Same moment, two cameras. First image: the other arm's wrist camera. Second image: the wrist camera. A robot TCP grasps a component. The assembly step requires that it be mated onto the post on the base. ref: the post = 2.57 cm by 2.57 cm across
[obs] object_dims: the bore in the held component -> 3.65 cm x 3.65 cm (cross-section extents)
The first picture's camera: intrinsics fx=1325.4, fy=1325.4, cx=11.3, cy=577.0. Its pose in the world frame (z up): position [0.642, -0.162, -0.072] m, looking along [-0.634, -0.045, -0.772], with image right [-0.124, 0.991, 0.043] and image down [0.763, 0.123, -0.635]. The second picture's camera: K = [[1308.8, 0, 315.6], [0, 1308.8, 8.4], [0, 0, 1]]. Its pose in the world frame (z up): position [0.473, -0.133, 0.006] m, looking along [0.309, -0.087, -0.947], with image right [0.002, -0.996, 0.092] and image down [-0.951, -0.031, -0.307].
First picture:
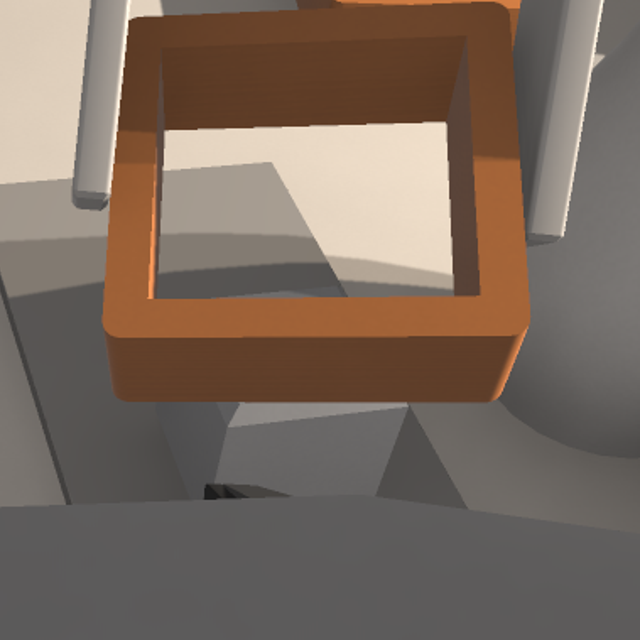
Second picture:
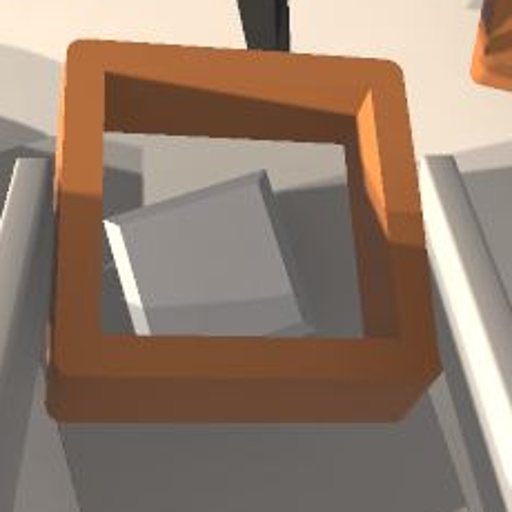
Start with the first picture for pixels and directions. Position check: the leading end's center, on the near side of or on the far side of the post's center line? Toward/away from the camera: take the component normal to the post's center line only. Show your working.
Leading end at (302, 242), post at (290, 342)
Gap along the axis ≈ 17.0 mm
Pushed straight on, it lands at (276, 344)
Its miss has a component of 4.9 px to the near side
Scale that way ≈ 4.66 px/mm
Offset = 4.9 / 4.66 = 1.1 mm
So: near side
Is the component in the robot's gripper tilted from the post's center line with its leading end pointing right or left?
right
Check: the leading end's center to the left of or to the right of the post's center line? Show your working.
Leading end at (302, 242), post at (290, 342)
Gap along the axis ≈ 17.0 mm
Pushed straight on, it lands at (276, 344)
Its miss has a component of 12.7 px left
Scale that way ≈ 7.34 px/mm
Offset = 12.7 / 7.34 = 1.7 mm
So: left
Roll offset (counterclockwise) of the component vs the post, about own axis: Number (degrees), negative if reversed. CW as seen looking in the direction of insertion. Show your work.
Across its leading end, its midline runs from (120, 245) to (493, 238)
Matched to the post, that would run from (125, 289) to (482, 193)
So it's rolled about 17° clockwise
So: -17
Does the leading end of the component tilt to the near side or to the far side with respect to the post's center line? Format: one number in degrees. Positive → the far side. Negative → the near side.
20
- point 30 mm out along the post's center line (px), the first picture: (341, 150)
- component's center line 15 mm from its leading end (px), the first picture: (310, 165)
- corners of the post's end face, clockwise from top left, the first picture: (192, 300), (336, 286), (393, 387), (239, 404)
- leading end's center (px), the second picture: (226, 253)
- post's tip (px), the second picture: (210, 273)
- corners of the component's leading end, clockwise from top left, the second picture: (58, 98), (373, 116), (410, 423), (43, 423)
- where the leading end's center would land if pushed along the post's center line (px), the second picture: (223, 268)
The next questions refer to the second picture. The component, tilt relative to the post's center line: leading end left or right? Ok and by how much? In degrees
left, 8°
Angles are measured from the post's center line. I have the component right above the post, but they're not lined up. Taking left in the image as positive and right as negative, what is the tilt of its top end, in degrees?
-8°
